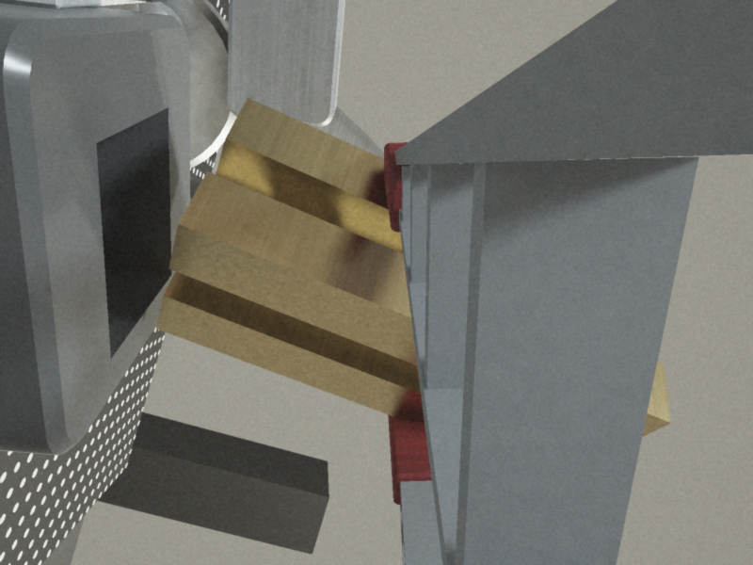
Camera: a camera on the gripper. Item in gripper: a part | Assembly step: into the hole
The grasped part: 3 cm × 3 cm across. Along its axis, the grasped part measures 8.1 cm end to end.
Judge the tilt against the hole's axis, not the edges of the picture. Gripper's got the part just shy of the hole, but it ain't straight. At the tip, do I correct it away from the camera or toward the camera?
Away
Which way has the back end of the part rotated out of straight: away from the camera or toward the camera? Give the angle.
Away from the camera, 6°
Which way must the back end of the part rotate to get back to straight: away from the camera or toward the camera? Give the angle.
Toward the camera, 6°
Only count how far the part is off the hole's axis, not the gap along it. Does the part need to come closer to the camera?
Yes.
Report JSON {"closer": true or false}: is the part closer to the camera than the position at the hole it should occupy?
{"closer": false}
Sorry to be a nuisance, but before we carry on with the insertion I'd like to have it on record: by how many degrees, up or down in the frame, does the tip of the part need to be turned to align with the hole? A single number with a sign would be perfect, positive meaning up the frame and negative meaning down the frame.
-17°
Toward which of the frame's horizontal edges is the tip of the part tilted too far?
Toward the top edge
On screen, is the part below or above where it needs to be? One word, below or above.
above
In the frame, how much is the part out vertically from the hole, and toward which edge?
2 mm, toward the top edge
